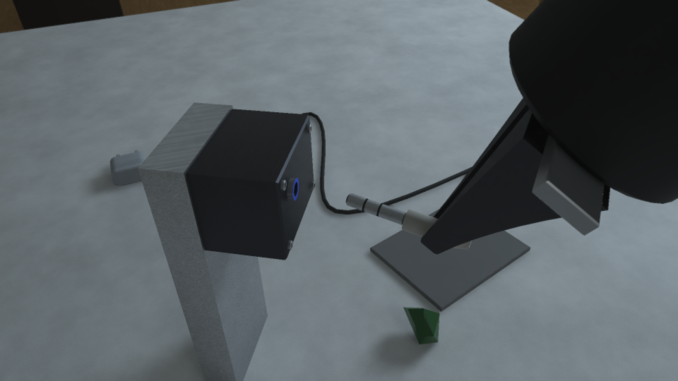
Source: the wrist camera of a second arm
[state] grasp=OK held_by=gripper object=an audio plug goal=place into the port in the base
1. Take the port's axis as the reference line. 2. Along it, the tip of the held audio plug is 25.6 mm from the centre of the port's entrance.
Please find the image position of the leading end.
(347, 198)

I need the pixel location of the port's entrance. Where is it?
(295, 189)

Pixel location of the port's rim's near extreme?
(293, 189)

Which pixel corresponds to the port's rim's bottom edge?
(295, 196)

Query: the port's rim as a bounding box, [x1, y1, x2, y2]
[293, 181, 297, 196]

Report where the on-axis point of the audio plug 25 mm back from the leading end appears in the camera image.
(395, 215)

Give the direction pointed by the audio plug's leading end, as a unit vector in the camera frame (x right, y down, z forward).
[-0.90, -0.32, 0.29]

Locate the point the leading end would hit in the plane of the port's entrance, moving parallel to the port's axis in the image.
(296, 193)

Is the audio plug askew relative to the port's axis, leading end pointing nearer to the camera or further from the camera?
further

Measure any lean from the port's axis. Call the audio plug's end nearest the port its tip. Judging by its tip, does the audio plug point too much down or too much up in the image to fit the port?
up
